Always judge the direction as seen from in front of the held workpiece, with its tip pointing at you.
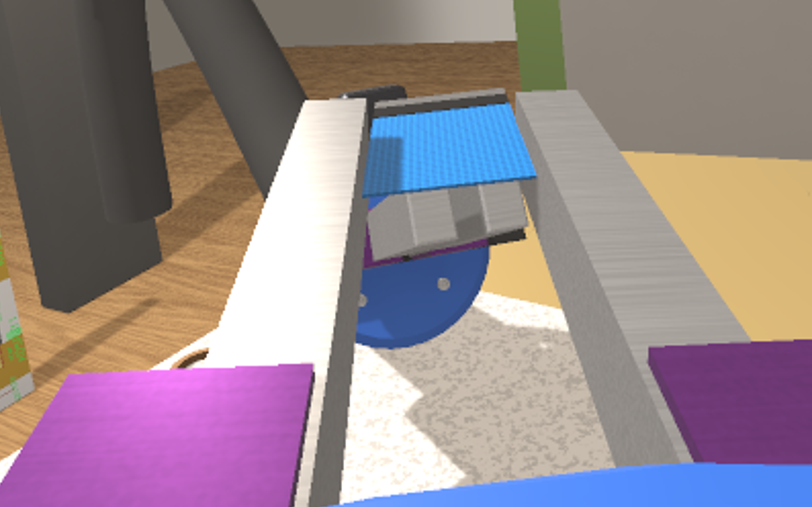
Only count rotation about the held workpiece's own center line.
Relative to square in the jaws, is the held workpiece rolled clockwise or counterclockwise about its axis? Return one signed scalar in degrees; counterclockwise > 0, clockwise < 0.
-5
